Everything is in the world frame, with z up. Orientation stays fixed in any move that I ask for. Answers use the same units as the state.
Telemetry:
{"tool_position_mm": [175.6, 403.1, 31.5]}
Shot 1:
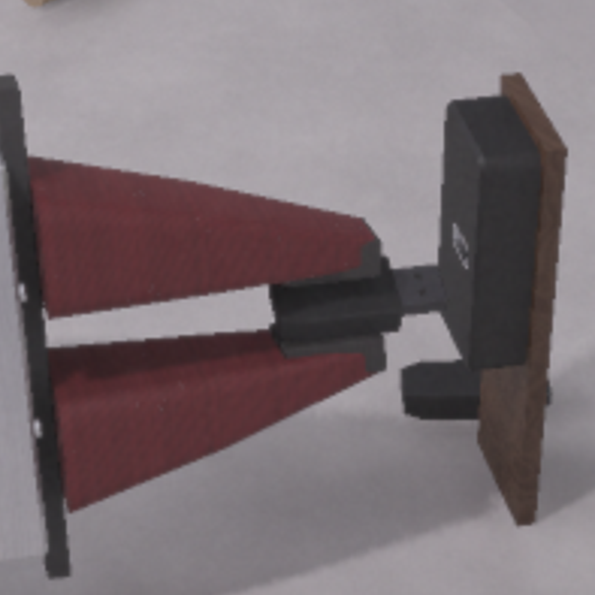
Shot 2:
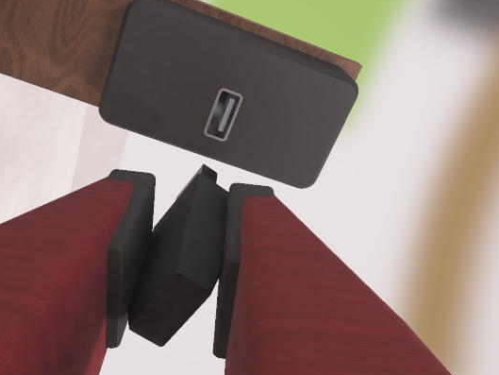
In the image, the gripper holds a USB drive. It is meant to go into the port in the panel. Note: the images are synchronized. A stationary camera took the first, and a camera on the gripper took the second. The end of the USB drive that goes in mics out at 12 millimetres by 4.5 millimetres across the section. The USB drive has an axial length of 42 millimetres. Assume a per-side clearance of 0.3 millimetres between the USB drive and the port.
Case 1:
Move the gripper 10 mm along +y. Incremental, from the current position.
[0.0, 10.0, 0.0]
